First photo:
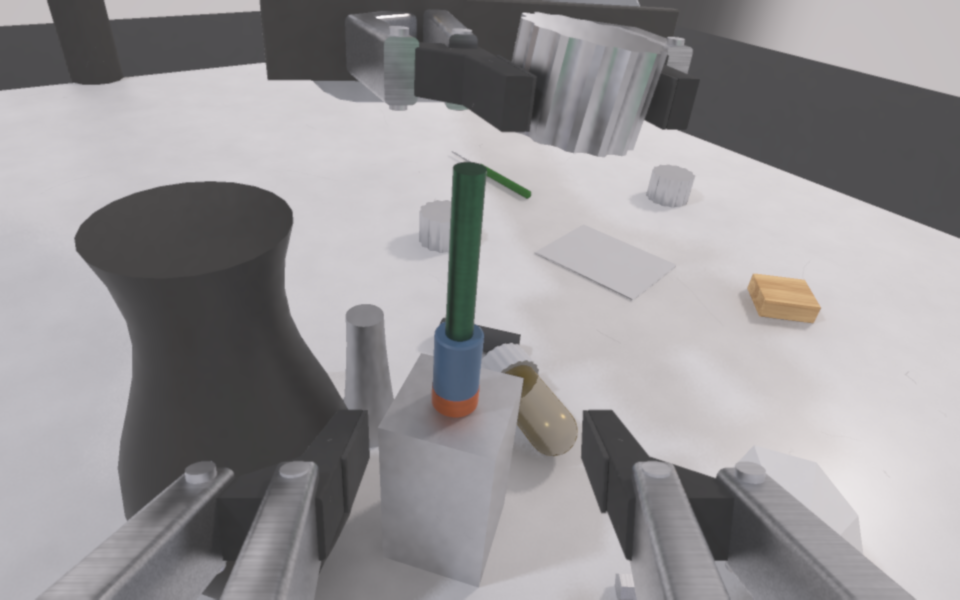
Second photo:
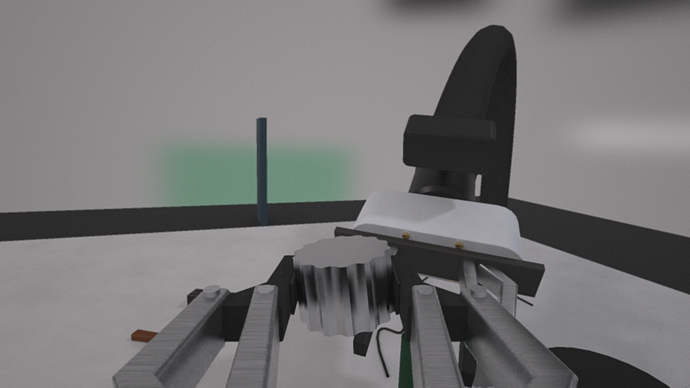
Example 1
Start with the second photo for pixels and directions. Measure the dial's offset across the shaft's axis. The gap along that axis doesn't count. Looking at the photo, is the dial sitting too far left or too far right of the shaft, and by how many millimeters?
Too far left, 22.9 mm

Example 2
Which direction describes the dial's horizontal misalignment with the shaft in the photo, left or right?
Left

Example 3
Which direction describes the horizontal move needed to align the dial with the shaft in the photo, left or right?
Right

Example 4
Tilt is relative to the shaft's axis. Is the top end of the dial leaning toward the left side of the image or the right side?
Left side
